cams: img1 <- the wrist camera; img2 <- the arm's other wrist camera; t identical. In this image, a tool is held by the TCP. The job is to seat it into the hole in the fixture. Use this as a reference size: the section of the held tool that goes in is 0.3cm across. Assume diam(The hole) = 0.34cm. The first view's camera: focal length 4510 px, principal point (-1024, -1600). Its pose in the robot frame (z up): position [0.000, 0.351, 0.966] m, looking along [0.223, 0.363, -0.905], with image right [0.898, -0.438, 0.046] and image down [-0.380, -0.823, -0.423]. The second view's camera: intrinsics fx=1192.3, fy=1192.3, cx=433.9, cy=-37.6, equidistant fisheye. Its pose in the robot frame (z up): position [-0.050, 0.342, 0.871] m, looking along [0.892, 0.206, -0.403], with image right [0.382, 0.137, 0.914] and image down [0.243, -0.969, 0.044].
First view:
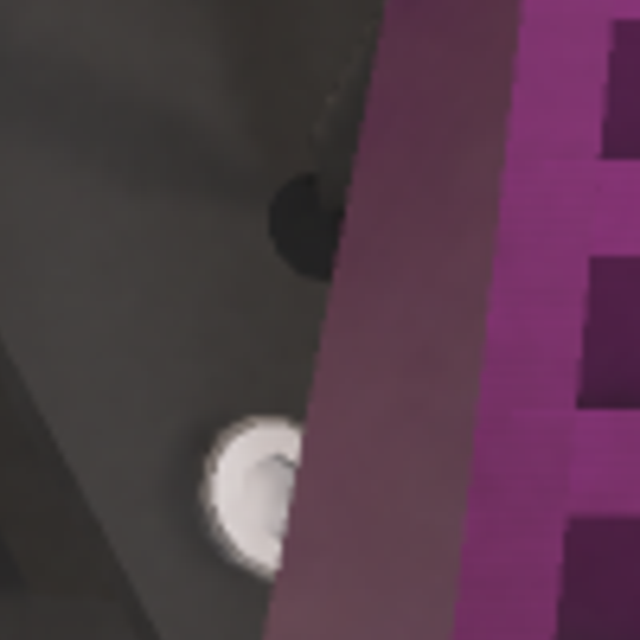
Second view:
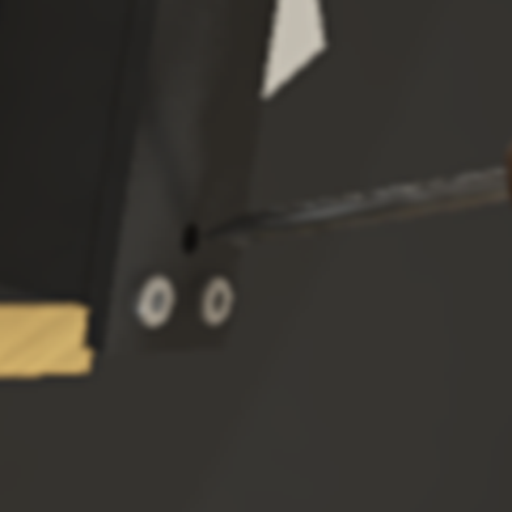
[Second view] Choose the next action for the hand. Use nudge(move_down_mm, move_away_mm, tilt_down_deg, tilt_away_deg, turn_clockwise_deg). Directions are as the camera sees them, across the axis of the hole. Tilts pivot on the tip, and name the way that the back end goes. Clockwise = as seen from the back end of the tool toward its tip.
nudge(0.6, -0.2, 17, -5, 0)
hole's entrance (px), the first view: (317, 226)
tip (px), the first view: (327, 204)
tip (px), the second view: (203, 235)
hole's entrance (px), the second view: (190, 239)
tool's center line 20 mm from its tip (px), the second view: (387, 205)
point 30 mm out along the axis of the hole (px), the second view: (462, 287)
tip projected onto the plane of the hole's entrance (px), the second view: (192, 233)
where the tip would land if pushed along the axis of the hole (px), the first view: (314, 207)
